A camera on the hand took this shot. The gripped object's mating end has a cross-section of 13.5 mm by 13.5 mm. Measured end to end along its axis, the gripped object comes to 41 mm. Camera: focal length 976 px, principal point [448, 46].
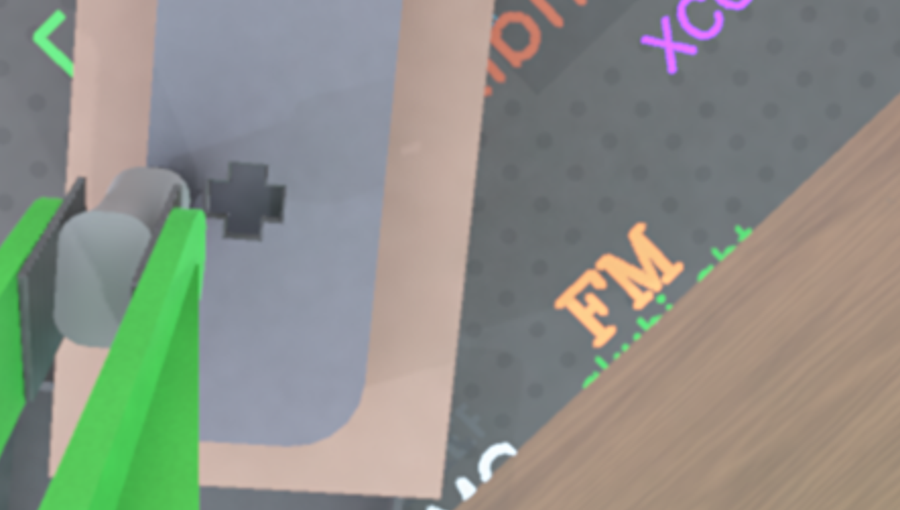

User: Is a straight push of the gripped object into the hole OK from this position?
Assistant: Not yet. Shift the gripped object 14.5 mm right and 0.7 mm down in the image. Then guide it straight in.
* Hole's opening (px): [245, 201]
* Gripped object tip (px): [165, 201]
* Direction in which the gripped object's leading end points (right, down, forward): [-0.07, -0.12, 0.99]
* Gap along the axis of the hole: 1.5 mm
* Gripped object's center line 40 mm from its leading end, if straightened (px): [106, 277]
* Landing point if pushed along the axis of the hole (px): [167, 199]
